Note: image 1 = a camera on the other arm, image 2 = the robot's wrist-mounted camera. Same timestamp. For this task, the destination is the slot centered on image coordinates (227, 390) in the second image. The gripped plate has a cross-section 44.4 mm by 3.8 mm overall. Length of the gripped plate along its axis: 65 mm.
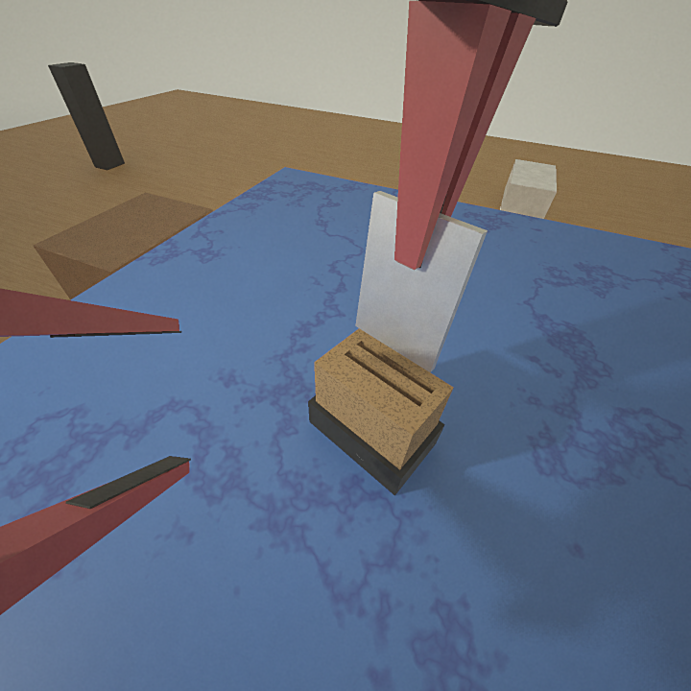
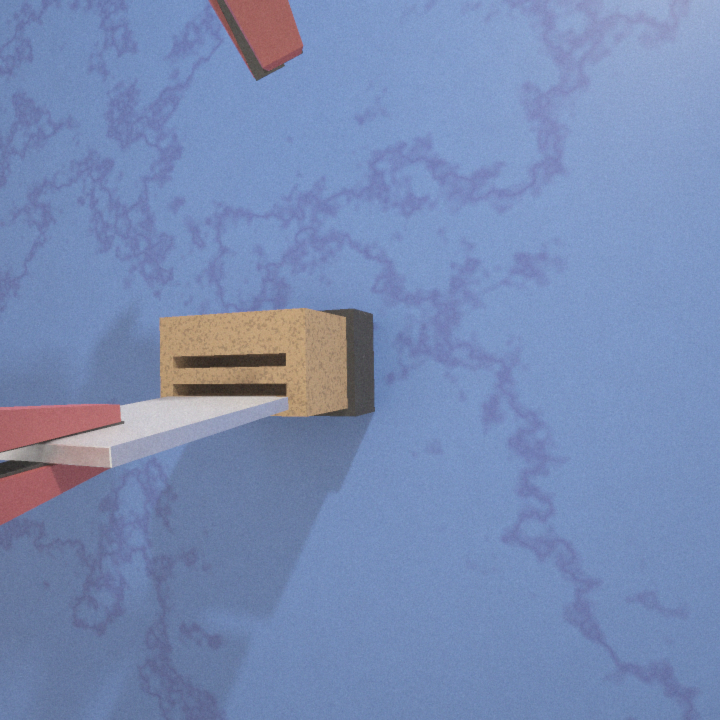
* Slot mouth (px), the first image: (394,365)
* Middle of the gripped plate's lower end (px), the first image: (392,346)
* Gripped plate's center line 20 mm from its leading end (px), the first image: (400,313)
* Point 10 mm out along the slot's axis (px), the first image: (397,351)
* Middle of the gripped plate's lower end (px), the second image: (226,402)
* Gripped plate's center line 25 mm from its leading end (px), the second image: (170,416)
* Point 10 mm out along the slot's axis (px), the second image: (207,391)
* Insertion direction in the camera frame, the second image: [0.36, 0.01, 0.93]
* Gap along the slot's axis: 7.1 mm
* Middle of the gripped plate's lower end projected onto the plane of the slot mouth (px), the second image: (239,400)
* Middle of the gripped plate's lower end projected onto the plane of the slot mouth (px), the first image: (390,356)
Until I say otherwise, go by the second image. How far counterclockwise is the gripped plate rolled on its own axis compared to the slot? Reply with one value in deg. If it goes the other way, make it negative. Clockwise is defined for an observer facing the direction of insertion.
0
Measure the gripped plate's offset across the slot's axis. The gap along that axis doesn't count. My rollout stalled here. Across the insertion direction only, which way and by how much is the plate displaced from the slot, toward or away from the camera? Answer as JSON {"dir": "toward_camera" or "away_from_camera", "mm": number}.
{"dir": "toward_camera", "mm": 4.5}
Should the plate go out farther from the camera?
Yes
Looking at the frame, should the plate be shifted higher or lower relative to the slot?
Higher
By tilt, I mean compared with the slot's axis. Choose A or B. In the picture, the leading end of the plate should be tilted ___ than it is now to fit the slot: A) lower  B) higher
A
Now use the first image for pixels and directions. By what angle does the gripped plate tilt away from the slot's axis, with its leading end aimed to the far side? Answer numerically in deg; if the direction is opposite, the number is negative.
-4
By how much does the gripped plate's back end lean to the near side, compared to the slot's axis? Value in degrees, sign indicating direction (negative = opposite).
-4
